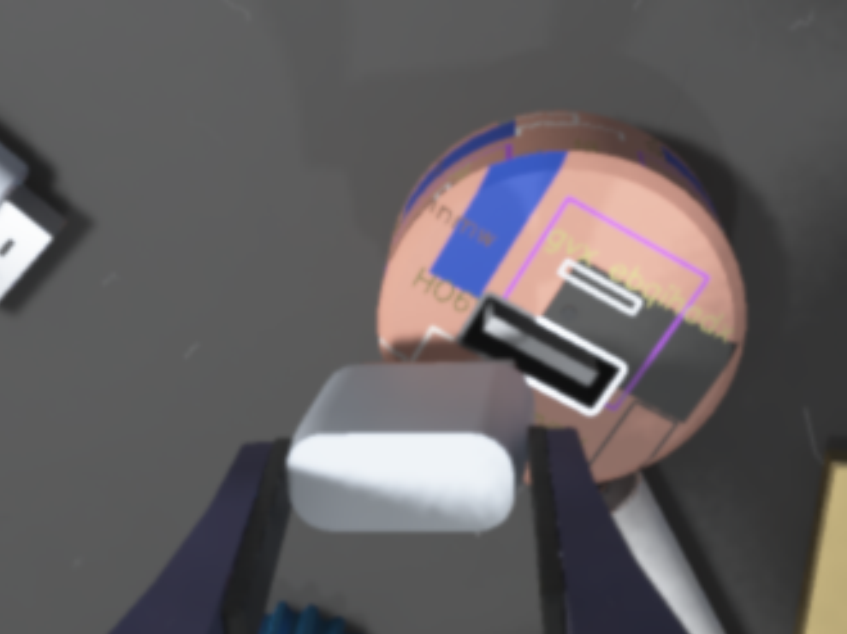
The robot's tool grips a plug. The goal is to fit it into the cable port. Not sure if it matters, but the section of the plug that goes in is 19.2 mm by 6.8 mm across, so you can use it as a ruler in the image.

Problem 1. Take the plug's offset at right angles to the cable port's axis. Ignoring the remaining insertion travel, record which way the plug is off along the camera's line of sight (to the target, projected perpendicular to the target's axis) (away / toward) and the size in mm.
Away, 2.5 mm

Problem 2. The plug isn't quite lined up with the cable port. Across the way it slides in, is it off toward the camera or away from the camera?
away

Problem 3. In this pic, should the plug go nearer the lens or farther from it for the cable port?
Nearer

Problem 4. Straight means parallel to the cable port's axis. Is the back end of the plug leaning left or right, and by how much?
Left, 5°

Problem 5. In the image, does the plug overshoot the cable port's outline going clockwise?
No.

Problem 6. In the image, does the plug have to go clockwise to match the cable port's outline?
Yes.

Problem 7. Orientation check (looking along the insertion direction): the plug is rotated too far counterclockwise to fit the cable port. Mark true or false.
True

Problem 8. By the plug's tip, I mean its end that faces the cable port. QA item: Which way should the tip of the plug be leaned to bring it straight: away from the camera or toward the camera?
The tip should be leaned 7° toward the camera.

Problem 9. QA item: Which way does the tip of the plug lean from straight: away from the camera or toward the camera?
The tip leans 7° away from the camera.

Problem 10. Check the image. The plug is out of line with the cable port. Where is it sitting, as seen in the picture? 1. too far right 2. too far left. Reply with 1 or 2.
2

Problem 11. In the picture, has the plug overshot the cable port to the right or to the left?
It has overshot to the left.
